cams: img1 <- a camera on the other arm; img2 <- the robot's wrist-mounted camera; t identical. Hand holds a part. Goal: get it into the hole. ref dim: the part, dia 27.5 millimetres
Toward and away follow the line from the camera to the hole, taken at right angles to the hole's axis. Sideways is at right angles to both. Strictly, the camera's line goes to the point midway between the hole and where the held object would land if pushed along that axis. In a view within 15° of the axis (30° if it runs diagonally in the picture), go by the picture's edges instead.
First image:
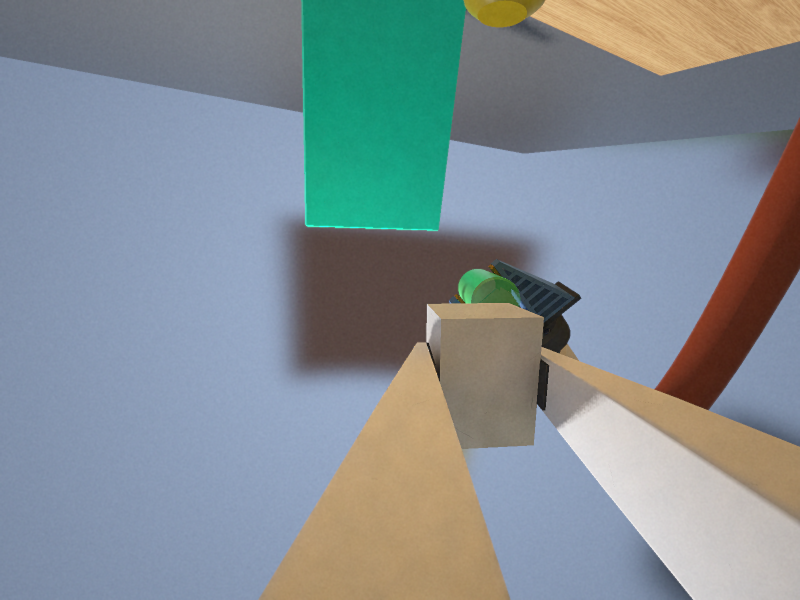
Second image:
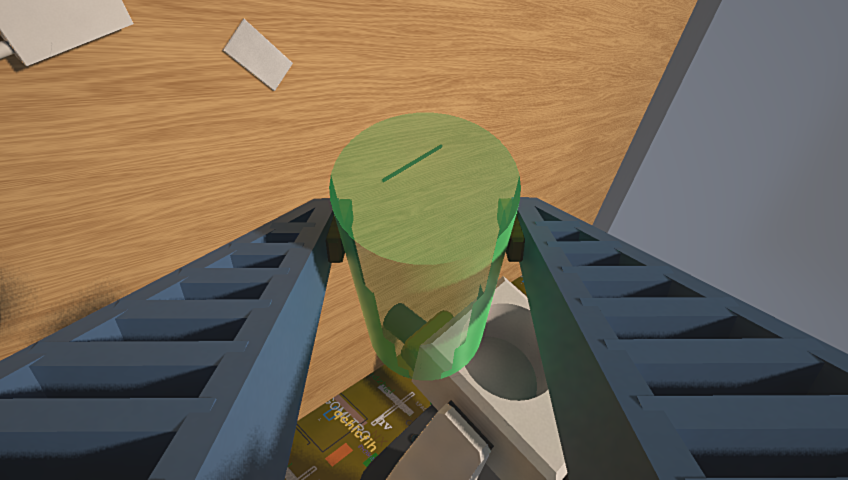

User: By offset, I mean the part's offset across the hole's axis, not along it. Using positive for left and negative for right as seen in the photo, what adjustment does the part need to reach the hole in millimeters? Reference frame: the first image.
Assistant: +25.0 mm
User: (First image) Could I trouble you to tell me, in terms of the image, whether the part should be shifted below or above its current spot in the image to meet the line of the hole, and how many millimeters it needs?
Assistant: Below, 14.8 mm
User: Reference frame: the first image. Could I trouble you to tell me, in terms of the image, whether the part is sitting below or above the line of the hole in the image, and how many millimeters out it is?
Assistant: Above, 14.8 mm
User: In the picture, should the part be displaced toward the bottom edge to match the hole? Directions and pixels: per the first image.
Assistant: Yes
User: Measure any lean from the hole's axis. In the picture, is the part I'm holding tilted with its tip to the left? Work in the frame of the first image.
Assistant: Yes
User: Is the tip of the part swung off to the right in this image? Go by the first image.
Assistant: No.
